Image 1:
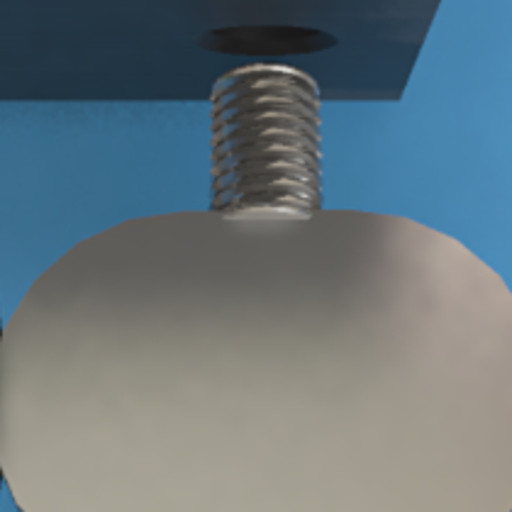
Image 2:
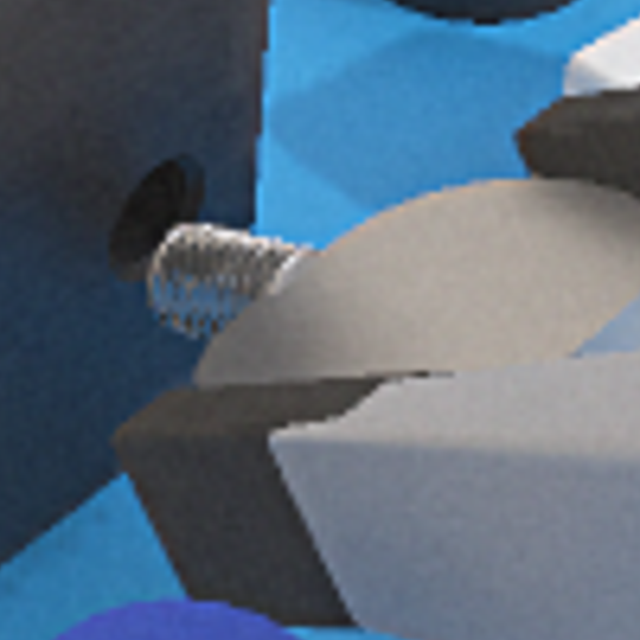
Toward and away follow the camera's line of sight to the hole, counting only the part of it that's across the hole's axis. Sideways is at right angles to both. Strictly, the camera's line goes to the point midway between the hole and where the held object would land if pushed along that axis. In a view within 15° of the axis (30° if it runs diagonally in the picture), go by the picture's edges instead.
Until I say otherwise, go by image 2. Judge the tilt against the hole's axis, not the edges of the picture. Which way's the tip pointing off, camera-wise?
Away from the camera.

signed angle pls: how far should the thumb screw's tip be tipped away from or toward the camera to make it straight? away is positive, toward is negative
-16°

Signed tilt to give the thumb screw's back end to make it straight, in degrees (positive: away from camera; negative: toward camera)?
+16°

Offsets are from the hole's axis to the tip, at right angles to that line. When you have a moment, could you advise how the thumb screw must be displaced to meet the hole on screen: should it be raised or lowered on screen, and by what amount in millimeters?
Raised, 3.0 mm

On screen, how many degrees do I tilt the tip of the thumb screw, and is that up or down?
14°, up

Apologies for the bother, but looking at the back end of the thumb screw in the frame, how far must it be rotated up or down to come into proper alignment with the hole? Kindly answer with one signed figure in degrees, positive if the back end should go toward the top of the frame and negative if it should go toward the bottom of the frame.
-14°

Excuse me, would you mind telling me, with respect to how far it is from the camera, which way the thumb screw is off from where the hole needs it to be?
Too far from the camera

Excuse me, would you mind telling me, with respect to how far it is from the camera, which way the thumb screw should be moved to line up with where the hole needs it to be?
Nearer the camera
